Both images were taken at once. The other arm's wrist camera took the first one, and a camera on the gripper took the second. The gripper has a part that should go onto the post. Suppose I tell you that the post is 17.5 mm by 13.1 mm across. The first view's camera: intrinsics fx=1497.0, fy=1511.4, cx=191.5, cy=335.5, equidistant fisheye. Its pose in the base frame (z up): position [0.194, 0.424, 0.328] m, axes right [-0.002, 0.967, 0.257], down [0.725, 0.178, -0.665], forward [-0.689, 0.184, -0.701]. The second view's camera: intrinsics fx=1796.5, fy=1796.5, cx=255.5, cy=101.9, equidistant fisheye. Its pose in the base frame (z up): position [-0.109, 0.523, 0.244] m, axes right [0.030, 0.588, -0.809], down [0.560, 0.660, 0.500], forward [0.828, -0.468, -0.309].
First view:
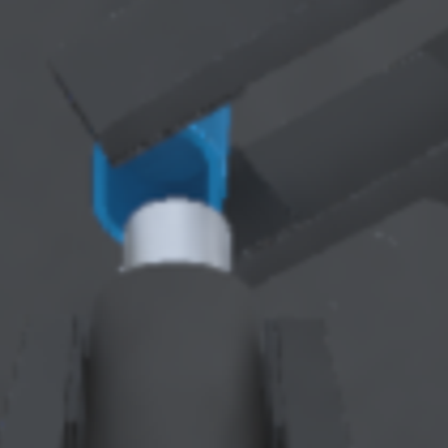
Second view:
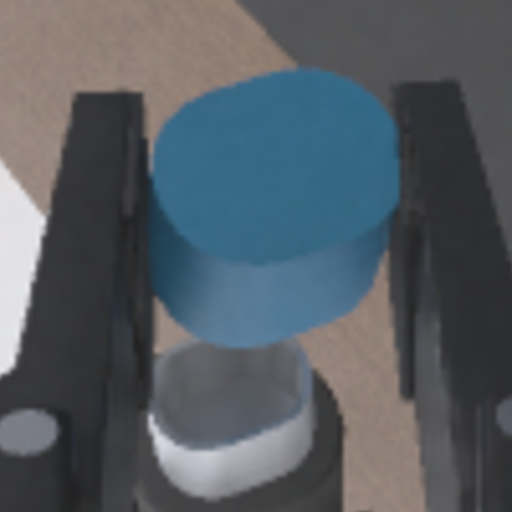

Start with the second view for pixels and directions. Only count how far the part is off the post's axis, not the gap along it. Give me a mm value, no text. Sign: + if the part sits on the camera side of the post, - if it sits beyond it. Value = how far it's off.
-4
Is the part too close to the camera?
No.
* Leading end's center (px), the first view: (156, 187)
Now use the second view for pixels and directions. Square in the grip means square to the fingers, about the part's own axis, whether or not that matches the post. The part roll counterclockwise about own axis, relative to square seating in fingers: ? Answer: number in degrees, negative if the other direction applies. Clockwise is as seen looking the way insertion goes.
21
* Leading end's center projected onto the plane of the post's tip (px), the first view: (153, 286)
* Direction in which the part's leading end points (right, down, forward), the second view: [-0.08, 0.53, 0.84]
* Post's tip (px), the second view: (228, 384)
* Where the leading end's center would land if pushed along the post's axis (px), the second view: (268, 341)
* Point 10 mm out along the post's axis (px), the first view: (177, 199)
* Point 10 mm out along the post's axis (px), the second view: (223, 341)
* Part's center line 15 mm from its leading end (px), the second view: (277, 176)
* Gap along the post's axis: 19 mm
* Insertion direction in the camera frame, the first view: [0.00, 0.73, -0.69]
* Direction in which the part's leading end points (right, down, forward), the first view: [-0.07, 0.66, -0.75]
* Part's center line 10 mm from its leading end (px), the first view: (163, 146)
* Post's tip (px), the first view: (177, 253)
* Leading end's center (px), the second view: (263, 254)
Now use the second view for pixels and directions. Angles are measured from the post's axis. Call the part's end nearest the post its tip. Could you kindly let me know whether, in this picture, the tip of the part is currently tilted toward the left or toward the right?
The tip is tilted toward the left.
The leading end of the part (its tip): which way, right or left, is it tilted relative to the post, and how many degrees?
Left, 6°
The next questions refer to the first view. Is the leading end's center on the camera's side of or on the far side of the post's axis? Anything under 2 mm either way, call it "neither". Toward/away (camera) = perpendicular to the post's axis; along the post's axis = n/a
Far side
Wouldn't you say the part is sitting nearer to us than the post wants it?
No
